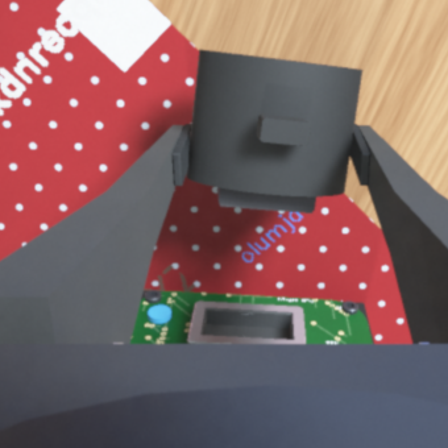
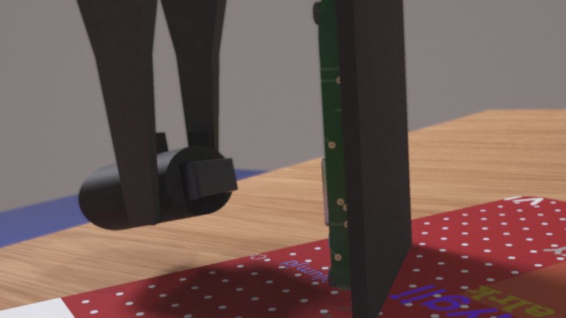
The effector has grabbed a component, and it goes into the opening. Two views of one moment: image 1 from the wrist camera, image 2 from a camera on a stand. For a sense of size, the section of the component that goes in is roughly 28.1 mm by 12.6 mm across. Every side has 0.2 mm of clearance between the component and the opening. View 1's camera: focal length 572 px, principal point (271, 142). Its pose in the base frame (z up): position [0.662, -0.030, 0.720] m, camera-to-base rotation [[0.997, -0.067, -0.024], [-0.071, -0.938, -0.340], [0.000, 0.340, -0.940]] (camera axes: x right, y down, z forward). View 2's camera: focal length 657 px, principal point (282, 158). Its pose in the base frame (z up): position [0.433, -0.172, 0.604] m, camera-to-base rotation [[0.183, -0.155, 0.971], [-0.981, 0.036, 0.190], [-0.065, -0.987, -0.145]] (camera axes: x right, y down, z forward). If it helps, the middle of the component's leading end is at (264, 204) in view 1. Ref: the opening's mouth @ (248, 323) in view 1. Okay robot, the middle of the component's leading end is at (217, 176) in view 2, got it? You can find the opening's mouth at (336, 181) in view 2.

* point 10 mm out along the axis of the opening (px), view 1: (249, 297)
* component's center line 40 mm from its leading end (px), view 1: (281, 70)
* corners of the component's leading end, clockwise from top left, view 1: (218, 195), (303, 202), (311, 213), (220, 206)
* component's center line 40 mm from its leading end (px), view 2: (127, 195)
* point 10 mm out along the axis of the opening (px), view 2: (308, 181)
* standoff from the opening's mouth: 44.1 mm
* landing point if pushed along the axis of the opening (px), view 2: (338, 175)
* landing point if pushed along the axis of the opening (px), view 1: (255, 326)
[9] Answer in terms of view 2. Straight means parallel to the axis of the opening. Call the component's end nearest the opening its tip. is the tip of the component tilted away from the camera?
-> no
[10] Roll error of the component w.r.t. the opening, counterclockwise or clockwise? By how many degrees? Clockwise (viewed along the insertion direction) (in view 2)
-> counterclockwise, 7°
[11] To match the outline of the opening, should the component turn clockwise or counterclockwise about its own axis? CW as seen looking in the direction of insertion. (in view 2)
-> clockwise
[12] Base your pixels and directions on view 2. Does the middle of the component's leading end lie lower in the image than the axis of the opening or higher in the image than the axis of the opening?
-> higher
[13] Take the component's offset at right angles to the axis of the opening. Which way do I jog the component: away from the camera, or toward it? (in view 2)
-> toward
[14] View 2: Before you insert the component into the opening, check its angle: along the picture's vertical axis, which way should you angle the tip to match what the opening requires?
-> Down
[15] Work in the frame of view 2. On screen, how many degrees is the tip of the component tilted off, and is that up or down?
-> 10°, up
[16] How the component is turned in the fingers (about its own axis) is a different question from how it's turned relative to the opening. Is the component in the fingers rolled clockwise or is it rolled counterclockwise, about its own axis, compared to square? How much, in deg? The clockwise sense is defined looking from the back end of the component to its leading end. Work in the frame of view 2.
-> counterclockwise, 8°
